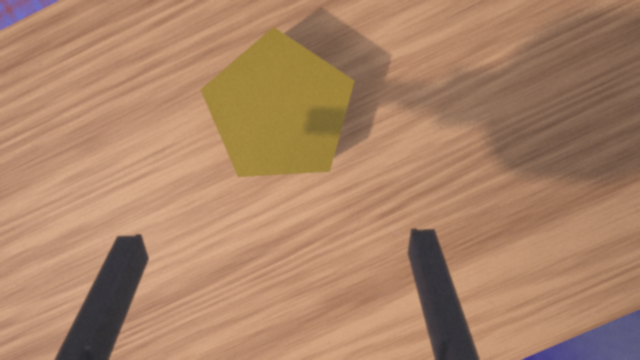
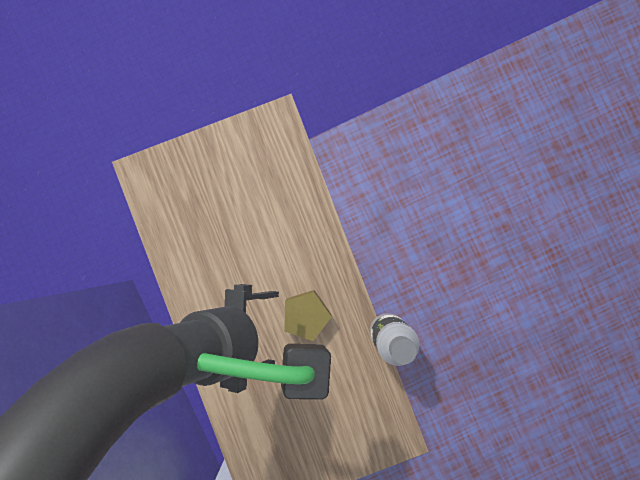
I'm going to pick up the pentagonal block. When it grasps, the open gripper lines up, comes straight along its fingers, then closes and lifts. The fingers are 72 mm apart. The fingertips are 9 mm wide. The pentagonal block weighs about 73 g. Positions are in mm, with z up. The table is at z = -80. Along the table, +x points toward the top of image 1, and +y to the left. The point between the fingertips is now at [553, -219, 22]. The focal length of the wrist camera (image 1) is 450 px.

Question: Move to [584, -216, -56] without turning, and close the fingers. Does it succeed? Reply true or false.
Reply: true

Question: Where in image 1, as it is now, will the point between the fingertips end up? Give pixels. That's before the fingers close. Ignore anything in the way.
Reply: [283, 117]

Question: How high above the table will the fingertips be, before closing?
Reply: 24 mm
